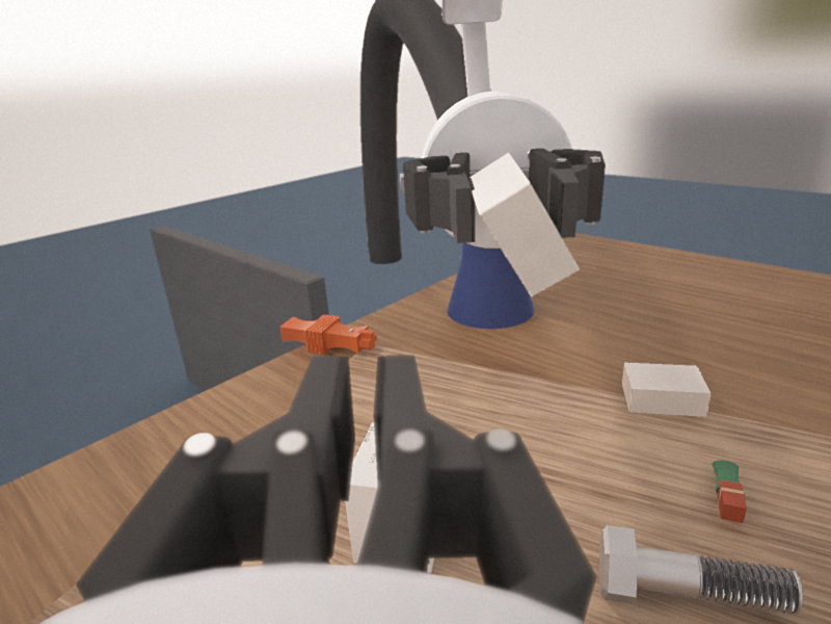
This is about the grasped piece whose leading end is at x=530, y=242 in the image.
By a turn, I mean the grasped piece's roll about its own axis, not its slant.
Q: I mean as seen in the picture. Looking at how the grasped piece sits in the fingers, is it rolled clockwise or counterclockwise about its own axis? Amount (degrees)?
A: 30 degrees counterclockwise
